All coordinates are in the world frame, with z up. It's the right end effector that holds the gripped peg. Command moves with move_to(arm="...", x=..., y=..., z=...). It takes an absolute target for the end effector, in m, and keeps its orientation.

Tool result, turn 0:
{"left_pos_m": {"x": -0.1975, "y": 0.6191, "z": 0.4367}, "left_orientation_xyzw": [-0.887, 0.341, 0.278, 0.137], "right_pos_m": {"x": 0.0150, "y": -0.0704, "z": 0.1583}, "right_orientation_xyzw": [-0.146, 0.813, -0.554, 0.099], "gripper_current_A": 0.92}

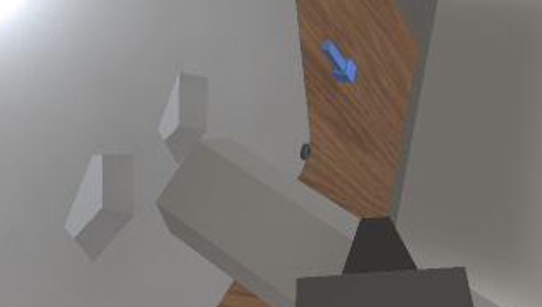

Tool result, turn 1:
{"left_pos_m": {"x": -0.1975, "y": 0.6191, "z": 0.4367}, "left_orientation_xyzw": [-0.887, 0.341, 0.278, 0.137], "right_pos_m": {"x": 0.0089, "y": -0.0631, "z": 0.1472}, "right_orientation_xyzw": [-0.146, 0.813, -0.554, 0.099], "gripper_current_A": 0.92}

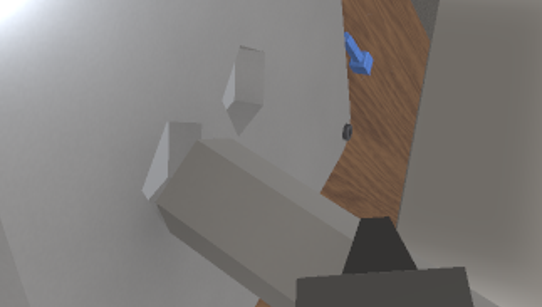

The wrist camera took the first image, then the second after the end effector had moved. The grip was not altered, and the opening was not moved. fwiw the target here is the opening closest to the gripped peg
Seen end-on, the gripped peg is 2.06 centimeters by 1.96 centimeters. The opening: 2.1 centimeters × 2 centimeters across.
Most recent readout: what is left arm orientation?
[-0.887, 0.341, 0.278, 0.137]

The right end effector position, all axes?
{"x": 0.0089, "y": -0.0631, "z": 0.1472}

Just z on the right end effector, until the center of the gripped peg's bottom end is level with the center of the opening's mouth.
move_to(arm="right", x=0.0089, y=-0.0631, z=0.1425)
